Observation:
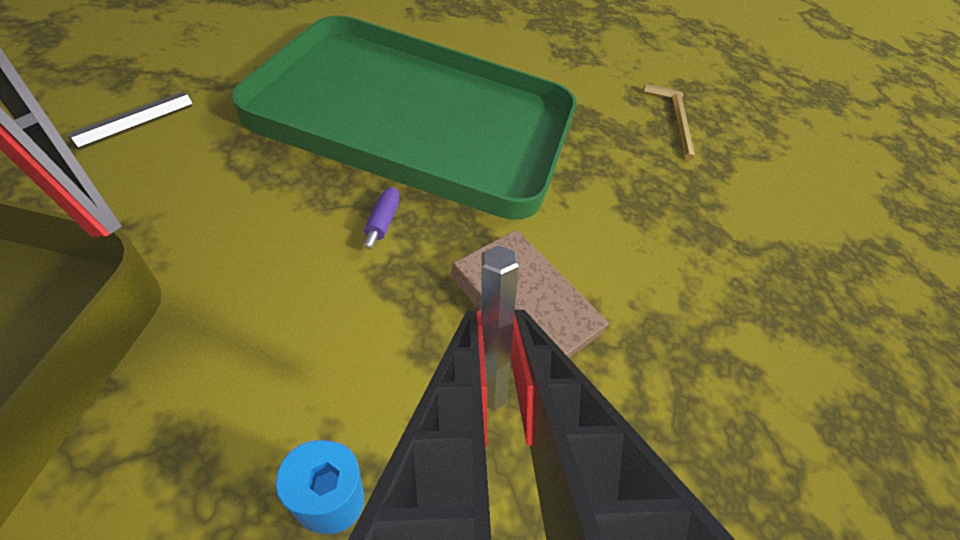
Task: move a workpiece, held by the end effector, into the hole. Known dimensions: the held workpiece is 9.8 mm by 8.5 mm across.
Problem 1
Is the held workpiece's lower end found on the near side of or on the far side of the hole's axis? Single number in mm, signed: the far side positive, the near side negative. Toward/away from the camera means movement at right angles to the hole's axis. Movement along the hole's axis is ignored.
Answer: 26.6

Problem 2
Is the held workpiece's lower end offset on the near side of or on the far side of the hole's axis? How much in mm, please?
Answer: 26.6 mm to the far side

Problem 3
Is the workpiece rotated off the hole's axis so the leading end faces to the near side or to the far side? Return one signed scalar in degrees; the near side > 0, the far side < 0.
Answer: 7

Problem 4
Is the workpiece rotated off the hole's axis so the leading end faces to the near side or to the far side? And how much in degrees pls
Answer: 7° to the near side

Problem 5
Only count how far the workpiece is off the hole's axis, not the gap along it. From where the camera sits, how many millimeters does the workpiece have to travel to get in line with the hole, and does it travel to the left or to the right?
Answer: 51.8 mm, to the left

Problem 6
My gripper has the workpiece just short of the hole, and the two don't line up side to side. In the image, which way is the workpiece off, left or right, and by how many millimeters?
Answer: Right, 51.8 mm

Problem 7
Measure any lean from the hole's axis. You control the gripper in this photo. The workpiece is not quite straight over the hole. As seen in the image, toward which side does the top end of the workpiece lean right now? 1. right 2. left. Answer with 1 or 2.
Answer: 2

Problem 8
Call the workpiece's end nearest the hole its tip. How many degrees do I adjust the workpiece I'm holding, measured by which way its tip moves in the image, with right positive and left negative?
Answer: -9°

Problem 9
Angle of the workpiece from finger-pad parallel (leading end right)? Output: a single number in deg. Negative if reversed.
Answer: 0

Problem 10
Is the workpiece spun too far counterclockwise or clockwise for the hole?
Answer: Counterclockwise

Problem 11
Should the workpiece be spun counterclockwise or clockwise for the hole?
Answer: Clockwise

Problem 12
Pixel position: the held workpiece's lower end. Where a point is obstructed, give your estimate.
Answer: (493, 398)

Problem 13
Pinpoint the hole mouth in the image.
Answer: (323, 478)

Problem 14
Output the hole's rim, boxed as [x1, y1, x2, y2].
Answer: [307, 462, 339, 495]

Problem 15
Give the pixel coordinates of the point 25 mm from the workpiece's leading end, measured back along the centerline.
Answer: (495, 356)

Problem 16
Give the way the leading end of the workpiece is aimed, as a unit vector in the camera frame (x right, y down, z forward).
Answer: [0.00, 0.70, 0.72]

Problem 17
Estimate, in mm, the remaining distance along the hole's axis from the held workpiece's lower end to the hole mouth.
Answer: Can't tell exactly from nearly end-on: roughly 0 to 18 mm. A side view would settle it.

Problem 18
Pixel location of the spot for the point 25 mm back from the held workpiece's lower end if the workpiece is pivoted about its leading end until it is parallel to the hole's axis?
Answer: (508, 366)

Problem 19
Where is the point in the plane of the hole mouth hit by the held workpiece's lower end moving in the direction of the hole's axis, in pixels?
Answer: (487, 411)
